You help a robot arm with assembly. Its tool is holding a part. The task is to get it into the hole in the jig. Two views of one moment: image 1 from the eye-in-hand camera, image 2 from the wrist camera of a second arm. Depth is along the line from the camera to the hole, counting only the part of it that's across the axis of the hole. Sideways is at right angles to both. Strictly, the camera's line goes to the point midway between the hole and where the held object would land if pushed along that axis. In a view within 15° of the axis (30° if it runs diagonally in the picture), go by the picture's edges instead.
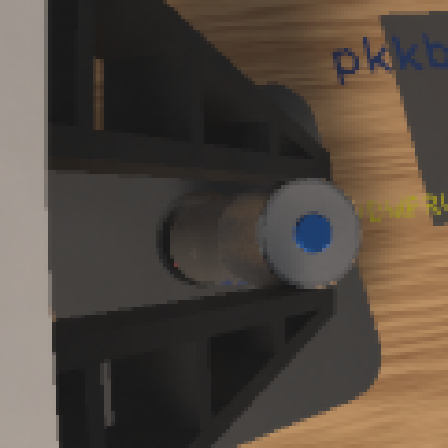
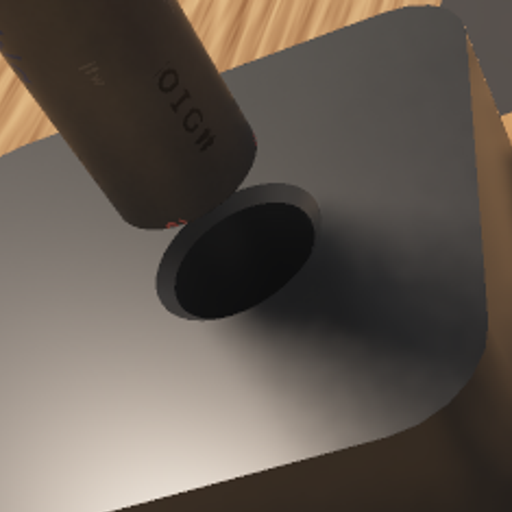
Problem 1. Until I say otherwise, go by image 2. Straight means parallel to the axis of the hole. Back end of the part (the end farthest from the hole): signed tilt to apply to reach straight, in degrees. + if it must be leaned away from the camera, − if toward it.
2°

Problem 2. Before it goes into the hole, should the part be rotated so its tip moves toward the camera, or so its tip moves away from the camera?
It should be rotated so its tip moves toward the camera.

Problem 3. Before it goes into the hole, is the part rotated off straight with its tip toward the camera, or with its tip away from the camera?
It's rotated with its tip away from the camera.

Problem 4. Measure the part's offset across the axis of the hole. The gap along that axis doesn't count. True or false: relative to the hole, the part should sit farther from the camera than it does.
False

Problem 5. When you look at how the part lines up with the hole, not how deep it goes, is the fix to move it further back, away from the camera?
No

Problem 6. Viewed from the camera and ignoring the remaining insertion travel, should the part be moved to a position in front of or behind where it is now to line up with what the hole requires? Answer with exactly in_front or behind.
in_front
